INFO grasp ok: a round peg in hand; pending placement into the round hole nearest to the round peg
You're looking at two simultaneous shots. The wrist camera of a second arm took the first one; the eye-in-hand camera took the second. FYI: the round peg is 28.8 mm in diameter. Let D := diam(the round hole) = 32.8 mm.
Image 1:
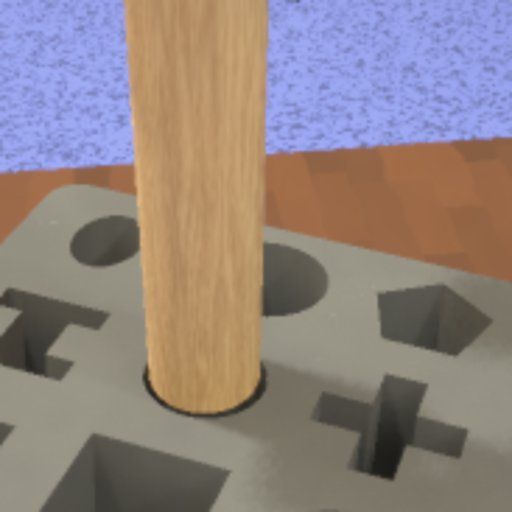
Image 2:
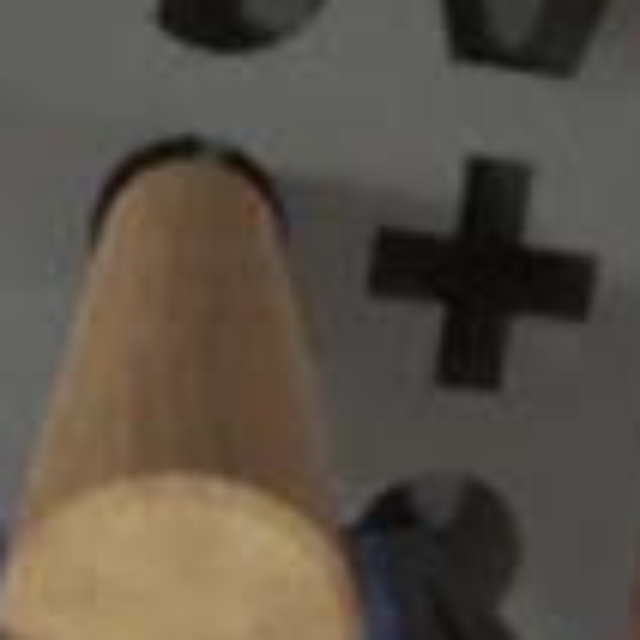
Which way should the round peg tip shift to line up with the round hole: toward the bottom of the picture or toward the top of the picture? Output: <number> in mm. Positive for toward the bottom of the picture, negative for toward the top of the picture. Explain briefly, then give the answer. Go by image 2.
Tip at (189, 246), round hole at (189, 235)
Gap along the axis ≈ 2.1 mm
Pushed straight in, it lands at (189, 244)
Its miss has a component of 9.3 px toward the bottom of the picture
Scale that way ≈ 6.09 px/mm
Offset = 9.3 / 6.09 = 1.5 mm
So: -1.5

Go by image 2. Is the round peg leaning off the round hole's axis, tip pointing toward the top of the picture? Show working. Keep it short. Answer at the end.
Tip at (189, 246)
50 mm back along its center line: (186, 339)
If it were straight, that would be at (190, 282)
The difference has a component of 58.4 px toward the bottom of the picture
At about 7.76 px/mm, that's 58.4 / 7.76 = 7.5 mm
Its rear end leans asin(7.5 / 50) = 9° that way, so its tip points toward the top of the picture
So: Yes

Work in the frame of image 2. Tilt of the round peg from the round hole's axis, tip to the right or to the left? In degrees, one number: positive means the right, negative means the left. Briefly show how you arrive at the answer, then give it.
Tip at (189, 246)
50 mm back along its center line: (186, 339)
If it were straight, that would be at (190, 282)
The difference has a component of 3.2 px to the left
At about 7.79 px/mm, that's 3.2 / 7.79 = 0.4 mm
Its rear end leans asin(0.4 / 50) = 0° that way
So: 0

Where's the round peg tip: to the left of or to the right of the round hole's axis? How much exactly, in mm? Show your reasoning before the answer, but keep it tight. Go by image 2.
Tip at (189, 246), round hole at (189, 235)
Gap along the axis ≈ 2.1 mm
Pushed straight in, it lands at (189, 244)
Its miss has a component of 0.6 px to the right
Scale that way ≈ 6.06 px/mm
Offset = 0.6 / 6.06 = 0.1 mm
So: Right, 0.1 mm
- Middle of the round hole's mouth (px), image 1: (205, 376)
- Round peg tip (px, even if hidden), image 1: (205, 374)
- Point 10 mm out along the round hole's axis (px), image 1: (206, 347)
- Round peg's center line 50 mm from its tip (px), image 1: (201, 230)
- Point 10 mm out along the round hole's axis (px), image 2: (189, 240)
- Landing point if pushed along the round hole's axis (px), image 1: (204, 380)

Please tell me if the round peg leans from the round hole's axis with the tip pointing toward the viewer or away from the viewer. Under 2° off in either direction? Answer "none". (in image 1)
Away

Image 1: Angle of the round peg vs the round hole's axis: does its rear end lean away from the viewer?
No
